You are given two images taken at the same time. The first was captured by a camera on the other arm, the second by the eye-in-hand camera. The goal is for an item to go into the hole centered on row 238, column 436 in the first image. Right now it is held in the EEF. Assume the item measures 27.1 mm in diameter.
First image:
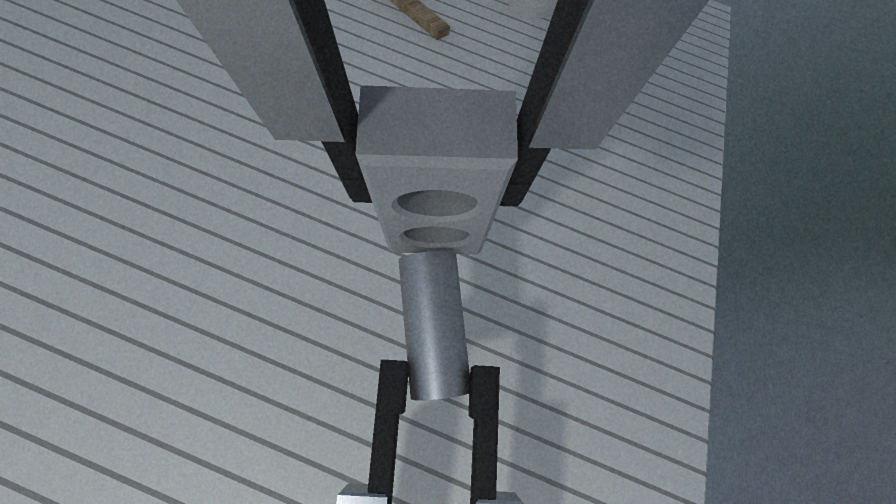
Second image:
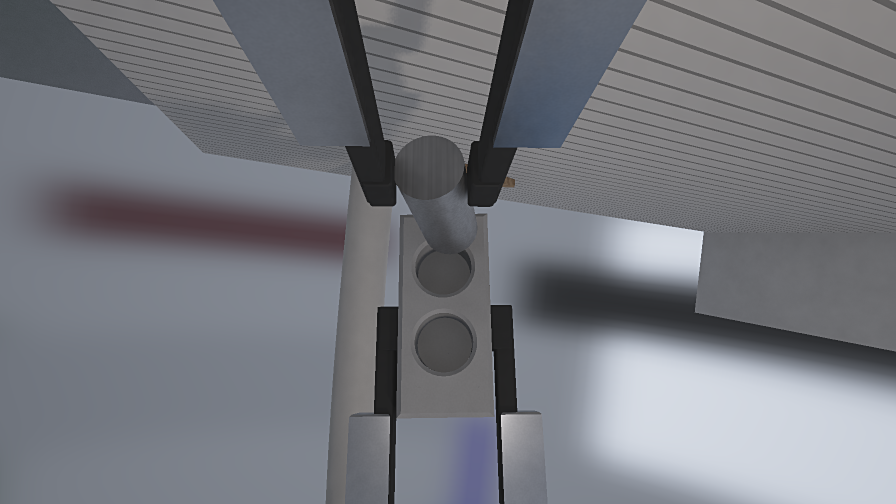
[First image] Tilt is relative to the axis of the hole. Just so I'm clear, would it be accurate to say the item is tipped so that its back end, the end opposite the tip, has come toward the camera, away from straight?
No
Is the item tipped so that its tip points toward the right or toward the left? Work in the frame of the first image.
Its tip points toward the left.
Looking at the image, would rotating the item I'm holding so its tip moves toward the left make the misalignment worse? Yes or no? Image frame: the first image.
Yes
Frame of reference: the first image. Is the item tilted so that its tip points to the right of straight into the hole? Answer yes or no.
no
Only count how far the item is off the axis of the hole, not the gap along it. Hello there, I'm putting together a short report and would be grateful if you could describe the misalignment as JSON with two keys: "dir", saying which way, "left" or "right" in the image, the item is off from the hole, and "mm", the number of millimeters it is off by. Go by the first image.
{"dir": "left", "mm": 3.7}
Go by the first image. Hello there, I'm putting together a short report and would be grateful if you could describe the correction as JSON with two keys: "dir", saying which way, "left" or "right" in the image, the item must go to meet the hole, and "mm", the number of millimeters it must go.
{"dir": "right", "mm": 3.7}
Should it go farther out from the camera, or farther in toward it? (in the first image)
Farther in toward the camera, 18.2 mm.
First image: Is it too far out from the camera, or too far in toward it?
Too far out from the camera, 18.2 mm.
